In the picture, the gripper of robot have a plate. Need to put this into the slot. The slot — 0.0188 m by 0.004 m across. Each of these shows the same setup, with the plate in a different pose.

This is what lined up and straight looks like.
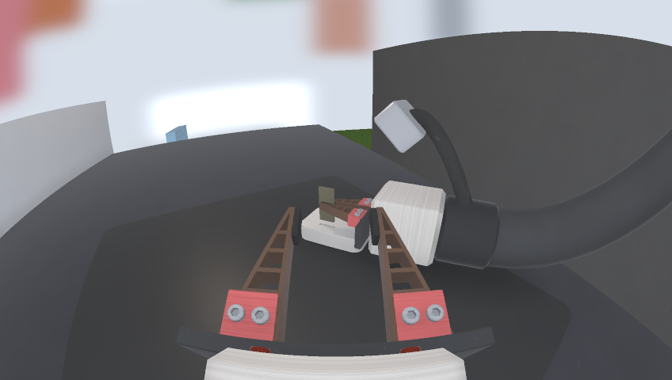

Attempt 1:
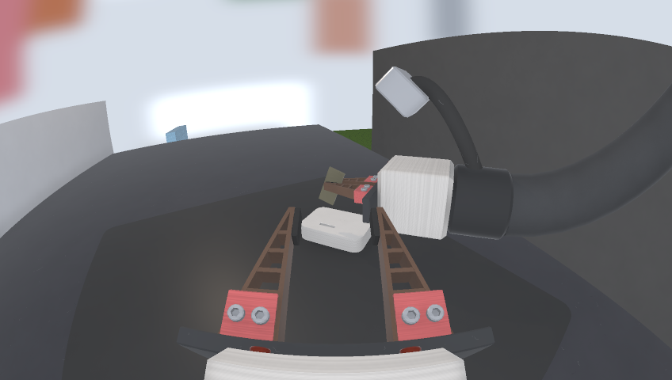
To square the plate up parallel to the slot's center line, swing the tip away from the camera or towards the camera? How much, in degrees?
9° towards

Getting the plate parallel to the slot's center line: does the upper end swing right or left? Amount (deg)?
18° left

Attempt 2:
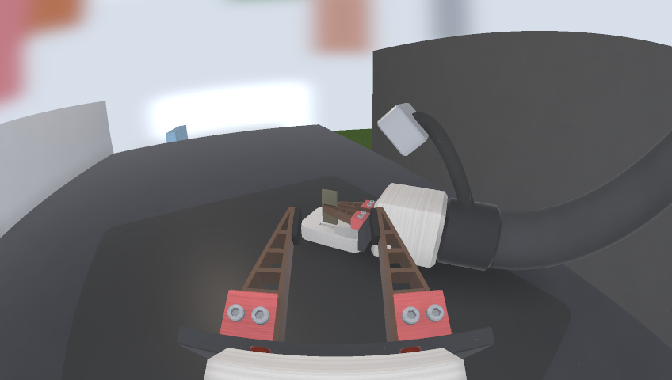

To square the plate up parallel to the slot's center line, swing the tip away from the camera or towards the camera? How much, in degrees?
0°

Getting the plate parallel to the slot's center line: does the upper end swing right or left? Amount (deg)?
0°

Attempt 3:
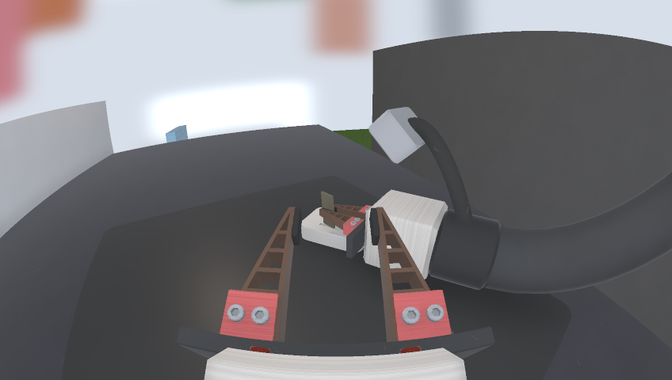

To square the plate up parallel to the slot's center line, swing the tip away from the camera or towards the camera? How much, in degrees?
1° towards

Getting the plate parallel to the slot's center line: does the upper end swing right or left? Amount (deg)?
3° right

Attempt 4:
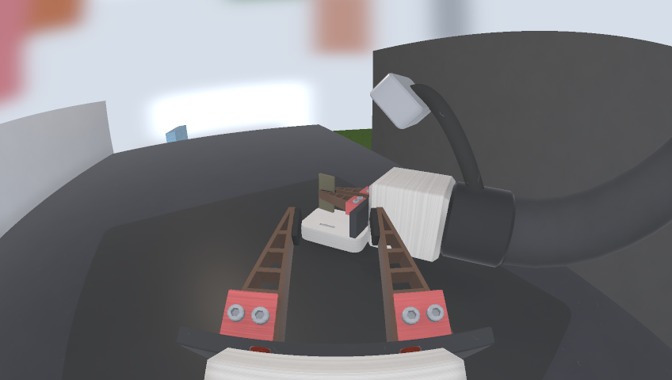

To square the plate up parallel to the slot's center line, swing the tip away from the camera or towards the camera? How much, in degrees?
3° towards

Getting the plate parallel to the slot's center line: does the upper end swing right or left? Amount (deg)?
1° left

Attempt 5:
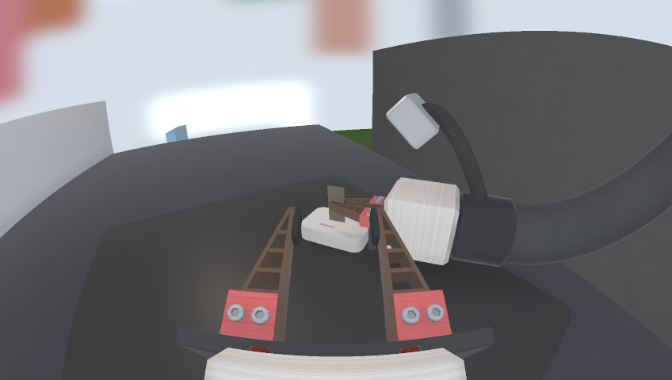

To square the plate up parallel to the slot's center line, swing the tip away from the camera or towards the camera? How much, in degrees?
1° towards

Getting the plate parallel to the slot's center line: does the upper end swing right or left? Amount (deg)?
2° right
